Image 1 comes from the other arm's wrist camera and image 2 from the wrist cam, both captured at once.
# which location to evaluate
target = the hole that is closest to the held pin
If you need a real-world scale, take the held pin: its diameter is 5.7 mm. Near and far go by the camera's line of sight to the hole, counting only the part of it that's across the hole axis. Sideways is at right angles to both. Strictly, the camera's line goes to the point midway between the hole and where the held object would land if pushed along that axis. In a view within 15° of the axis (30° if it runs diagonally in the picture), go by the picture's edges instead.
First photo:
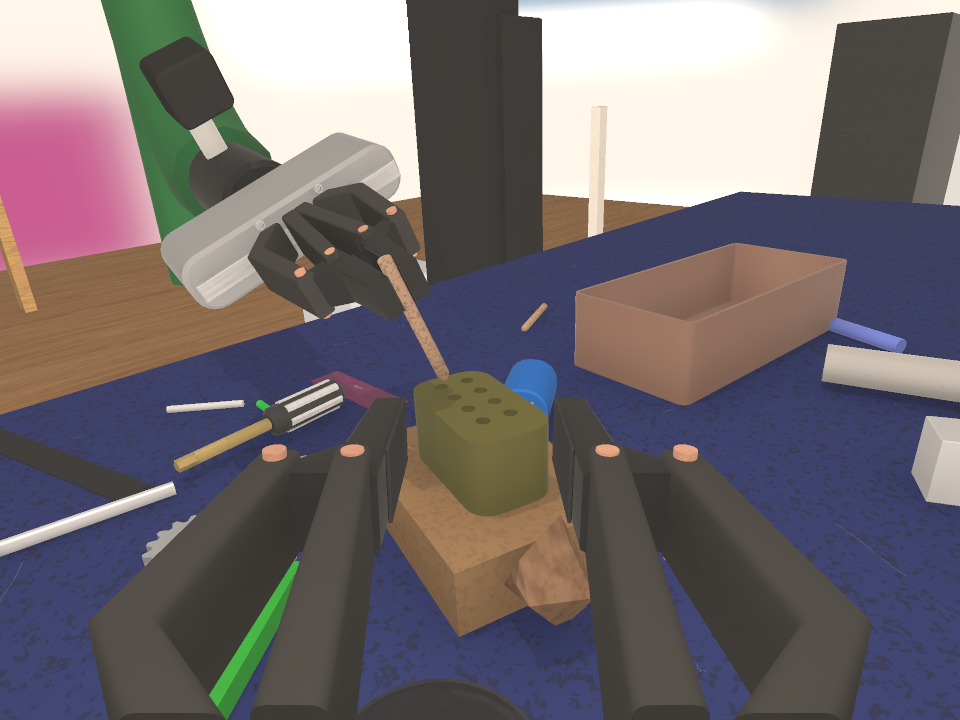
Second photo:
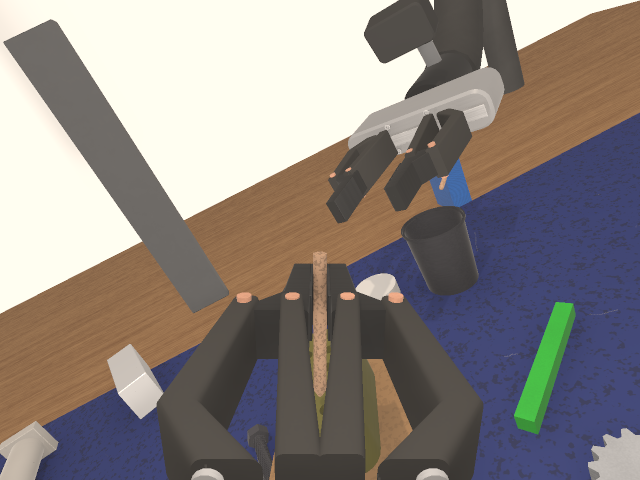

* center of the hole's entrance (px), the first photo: (441, 386)
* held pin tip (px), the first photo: (445, 379)
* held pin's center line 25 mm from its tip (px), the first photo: (424, 338)
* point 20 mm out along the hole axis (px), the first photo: (438, 345)
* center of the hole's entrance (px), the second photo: (325, 409)
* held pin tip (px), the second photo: (320, 395)
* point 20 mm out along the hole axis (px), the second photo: (306, 377)
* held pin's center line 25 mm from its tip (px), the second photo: (320, 345)
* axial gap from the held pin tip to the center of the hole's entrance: 5 mm
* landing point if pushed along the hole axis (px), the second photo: (324, 402)
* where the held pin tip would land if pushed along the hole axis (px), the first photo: (446, 389)
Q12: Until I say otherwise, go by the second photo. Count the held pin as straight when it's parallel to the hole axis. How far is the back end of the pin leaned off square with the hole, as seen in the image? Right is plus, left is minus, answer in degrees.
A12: 25°
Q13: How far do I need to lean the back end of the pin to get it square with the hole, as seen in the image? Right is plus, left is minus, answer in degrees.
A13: -25°
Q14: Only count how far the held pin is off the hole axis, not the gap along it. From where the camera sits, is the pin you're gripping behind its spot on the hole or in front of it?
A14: Behind
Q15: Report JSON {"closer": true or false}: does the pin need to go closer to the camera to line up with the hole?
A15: {"closer": true}
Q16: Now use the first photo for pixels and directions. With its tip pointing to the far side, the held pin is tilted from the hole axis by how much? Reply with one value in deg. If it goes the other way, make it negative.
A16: +18
